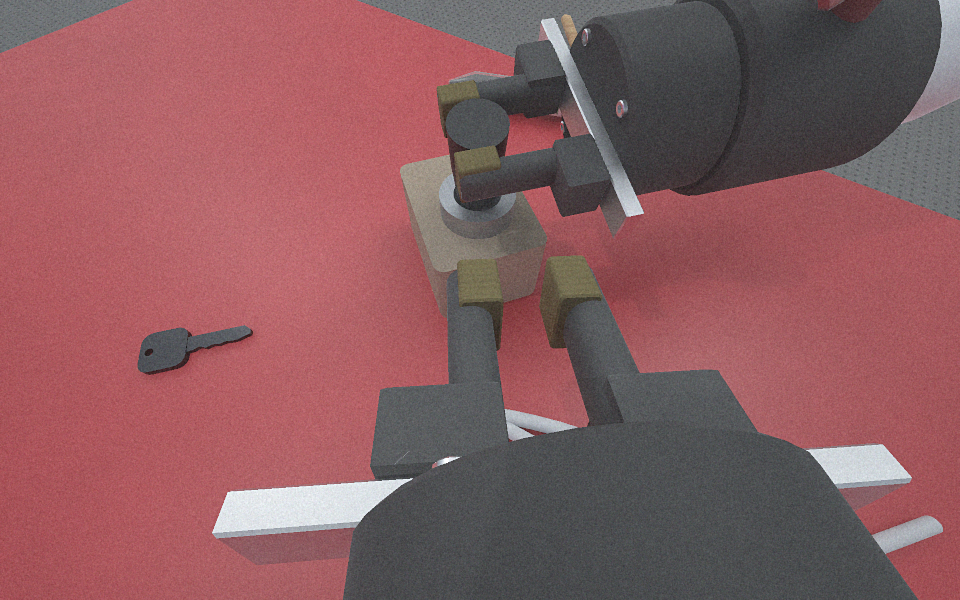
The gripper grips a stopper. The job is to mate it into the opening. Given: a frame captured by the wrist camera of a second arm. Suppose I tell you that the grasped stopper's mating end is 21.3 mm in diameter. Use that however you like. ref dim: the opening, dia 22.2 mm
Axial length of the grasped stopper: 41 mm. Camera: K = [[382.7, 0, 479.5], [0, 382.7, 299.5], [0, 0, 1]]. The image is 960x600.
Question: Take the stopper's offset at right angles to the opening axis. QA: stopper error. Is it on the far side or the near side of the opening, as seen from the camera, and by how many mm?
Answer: Near side, 2 mm
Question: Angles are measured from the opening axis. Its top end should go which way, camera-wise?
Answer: Away from the camera.
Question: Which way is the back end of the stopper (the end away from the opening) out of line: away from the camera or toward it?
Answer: Toward it
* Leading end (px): [476, 192]
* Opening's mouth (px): [477, 193]
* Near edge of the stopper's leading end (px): [476, 209]
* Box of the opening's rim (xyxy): [453, 176, 501, 211]
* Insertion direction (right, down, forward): [-0.01, 0.51, 0.86]
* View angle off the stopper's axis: 34.4°
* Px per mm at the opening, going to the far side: 1.6
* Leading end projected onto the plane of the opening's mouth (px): [476, 196]
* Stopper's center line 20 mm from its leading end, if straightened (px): [476, 155]
